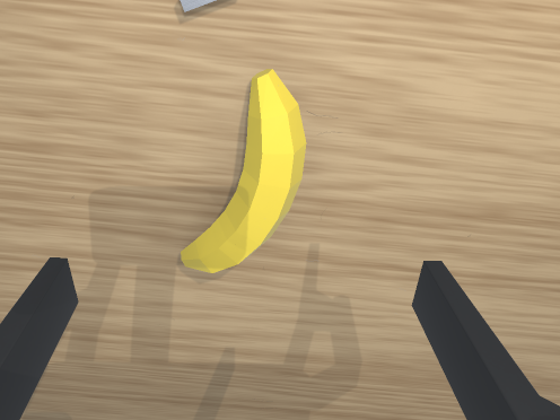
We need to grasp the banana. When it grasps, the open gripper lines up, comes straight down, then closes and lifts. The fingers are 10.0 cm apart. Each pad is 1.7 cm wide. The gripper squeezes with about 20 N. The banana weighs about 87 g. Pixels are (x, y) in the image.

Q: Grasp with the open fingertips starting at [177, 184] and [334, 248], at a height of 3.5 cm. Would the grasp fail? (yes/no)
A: yes
